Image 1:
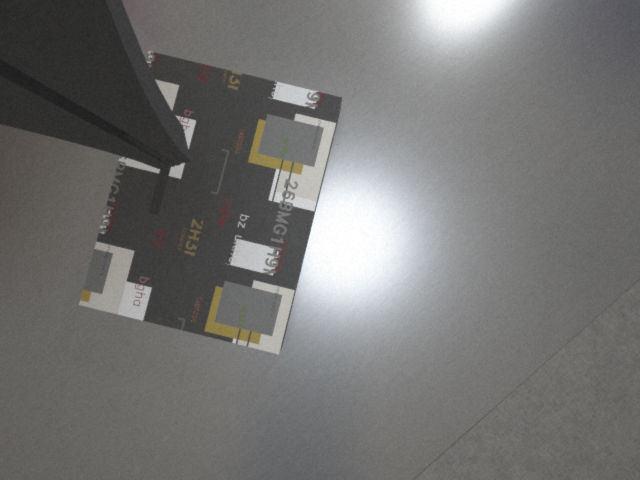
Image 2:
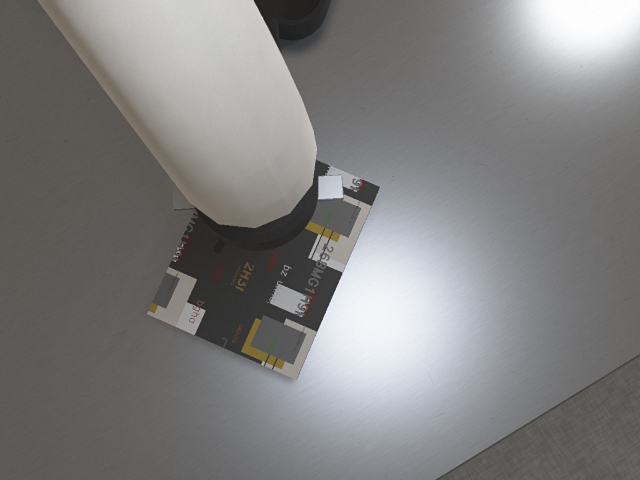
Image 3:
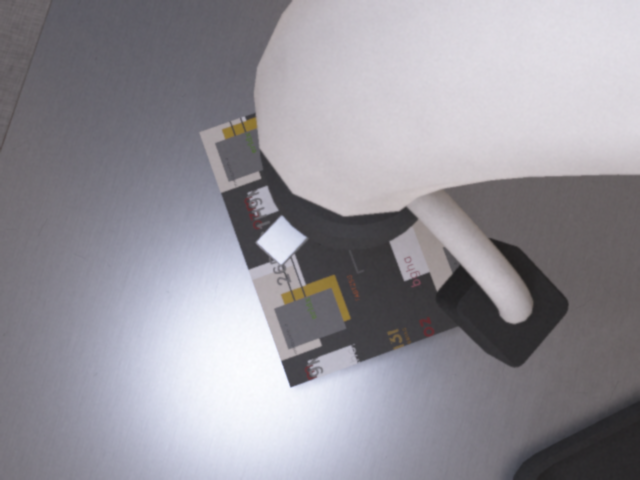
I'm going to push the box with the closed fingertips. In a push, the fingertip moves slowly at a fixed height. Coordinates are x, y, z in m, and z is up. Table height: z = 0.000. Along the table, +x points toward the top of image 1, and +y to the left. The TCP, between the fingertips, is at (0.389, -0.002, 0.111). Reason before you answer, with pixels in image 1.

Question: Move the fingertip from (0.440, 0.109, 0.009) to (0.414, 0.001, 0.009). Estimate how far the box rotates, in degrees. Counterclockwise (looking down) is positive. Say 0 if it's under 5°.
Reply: Center of mass: (217, 202)
Path: (75, 119) to (224, 156)
Looking along the push, its line passes 0.034 m left of the center of mass.
Pushing on the left turns it clockwise.
Answer: -25
